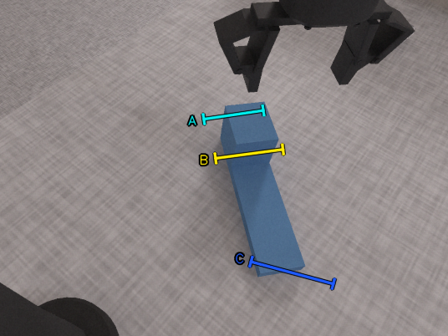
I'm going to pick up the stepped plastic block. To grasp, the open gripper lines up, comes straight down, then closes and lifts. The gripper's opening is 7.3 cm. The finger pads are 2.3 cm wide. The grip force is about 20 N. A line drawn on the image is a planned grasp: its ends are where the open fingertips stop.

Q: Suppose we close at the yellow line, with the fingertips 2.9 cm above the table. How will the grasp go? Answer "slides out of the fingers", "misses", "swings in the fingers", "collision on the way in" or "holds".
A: holds
